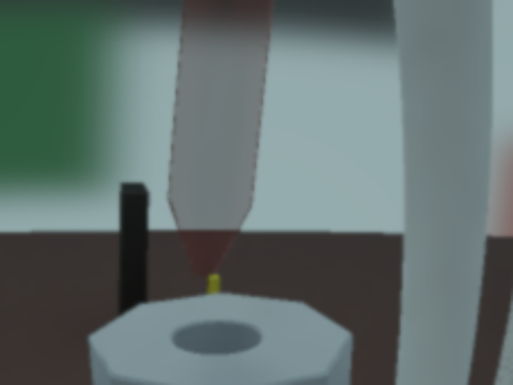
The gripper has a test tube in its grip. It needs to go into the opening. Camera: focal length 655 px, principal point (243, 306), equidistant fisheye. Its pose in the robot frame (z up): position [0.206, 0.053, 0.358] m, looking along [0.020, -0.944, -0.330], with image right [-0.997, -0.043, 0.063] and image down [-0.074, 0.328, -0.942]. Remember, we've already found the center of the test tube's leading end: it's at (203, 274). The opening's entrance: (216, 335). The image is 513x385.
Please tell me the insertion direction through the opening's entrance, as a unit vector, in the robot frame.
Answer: [-0.07, 0.00, -1.00]

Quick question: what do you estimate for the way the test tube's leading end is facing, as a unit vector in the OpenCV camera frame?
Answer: [-0.10, 0.93, 0.36]

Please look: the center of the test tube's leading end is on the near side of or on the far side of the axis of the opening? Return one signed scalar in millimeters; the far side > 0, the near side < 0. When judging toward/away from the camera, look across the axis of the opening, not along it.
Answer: 5.9

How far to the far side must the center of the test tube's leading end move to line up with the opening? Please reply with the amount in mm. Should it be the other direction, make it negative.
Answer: -5.9

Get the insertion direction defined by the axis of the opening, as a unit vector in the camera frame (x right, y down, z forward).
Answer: [0.00, 0.94, 0.33]

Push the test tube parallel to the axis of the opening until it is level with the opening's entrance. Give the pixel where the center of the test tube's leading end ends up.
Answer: (205, 325)

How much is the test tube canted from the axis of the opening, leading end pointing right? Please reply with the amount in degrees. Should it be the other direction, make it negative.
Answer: -5.7

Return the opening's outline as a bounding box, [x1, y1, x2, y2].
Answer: [172, 320, 261, 353]

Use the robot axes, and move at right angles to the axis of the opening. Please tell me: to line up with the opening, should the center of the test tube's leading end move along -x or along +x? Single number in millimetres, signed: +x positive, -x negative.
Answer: -2.9

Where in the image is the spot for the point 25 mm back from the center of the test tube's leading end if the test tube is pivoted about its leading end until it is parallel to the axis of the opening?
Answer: (201, 146)

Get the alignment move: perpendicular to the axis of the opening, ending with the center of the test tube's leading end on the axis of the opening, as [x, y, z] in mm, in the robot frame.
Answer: [-2.9, 5.7, 0.2]

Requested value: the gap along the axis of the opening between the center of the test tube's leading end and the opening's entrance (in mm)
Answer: 10.8

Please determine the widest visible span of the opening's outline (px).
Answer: 89

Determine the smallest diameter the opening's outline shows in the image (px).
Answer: 33

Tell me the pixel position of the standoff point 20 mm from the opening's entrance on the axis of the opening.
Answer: (215, 234)

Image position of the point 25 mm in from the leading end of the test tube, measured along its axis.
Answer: (214, 147)

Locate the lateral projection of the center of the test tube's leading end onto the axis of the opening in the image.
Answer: (215, 282)

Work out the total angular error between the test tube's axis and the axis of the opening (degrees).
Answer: 6.2
